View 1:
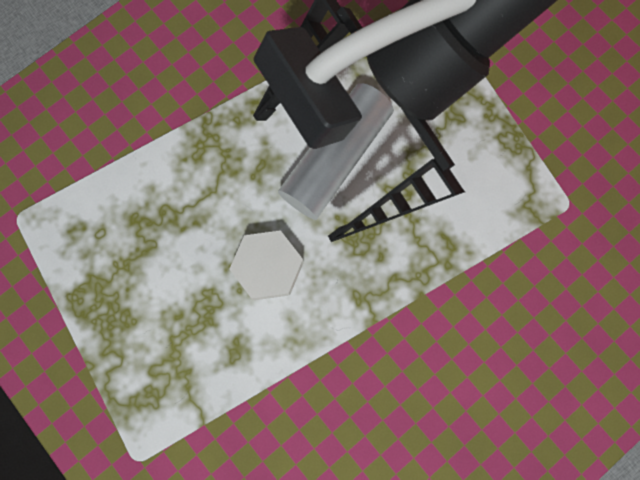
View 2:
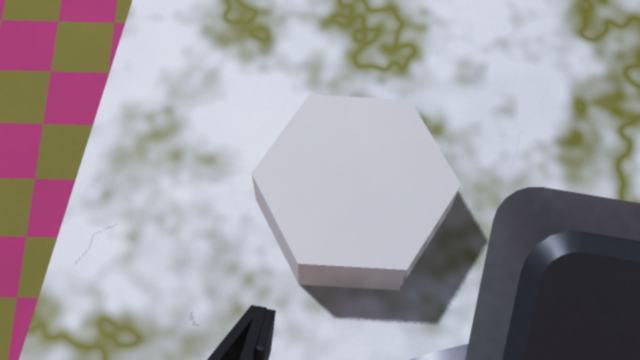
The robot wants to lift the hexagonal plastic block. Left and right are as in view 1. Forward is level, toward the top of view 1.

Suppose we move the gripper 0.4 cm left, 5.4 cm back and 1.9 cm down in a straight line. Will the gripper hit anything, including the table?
No.
